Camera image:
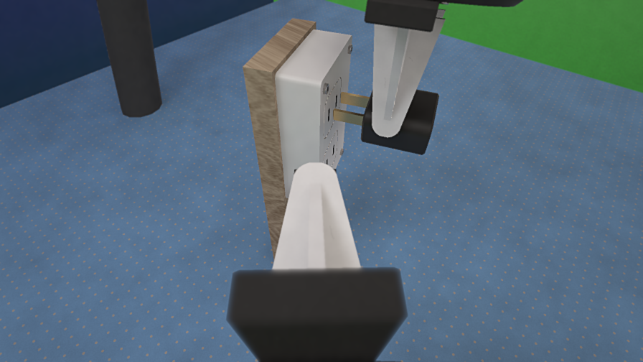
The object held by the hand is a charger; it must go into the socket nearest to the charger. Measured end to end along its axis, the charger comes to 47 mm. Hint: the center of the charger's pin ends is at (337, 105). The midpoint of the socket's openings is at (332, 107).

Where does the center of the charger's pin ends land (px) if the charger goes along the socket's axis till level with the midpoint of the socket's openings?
(334, 104)
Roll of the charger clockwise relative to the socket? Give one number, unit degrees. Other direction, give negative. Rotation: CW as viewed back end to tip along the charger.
-9
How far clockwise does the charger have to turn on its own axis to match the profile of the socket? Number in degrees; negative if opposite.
9
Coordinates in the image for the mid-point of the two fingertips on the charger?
(389, 120)
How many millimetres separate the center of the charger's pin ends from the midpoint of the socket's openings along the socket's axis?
1.5 mm
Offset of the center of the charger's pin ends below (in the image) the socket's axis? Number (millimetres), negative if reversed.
-1.6
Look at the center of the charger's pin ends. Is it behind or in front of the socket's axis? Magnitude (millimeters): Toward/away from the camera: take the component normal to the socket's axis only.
Unclear from this view: probably between 2.0 mm in front and 8.0 mm behind. A closer look or another angle would help.
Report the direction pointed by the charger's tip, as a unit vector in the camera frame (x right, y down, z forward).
[-0.95, -0.24, 0.21]
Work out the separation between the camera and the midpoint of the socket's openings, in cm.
17.2 cm
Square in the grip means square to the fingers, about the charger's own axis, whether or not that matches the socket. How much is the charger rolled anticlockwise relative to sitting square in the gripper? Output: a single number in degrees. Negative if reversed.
23
